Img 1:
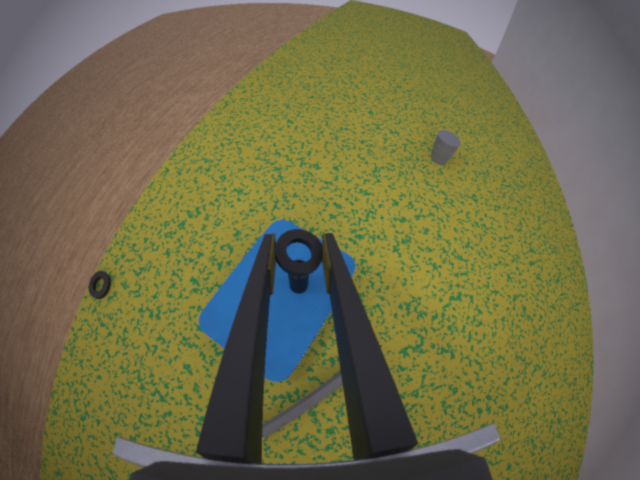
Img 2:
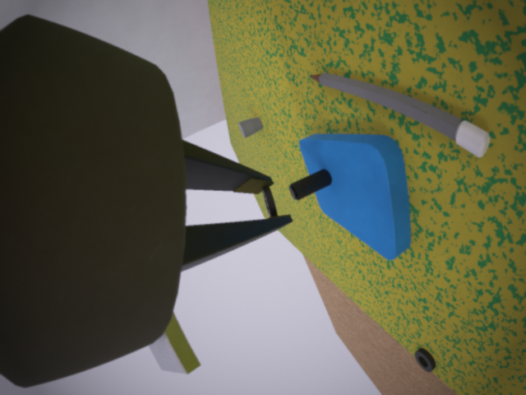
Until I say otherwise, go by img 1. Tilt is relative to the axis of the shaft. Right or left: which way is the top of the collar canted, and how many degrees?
Right, 10 degrees

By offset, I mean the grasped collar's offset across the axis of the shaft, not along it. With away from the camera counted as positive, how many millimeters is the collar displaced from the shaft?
1.9 mm

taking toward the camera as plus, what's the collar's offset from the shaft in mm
-1.9 mm

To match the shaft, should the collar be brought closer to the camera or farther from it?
Closer
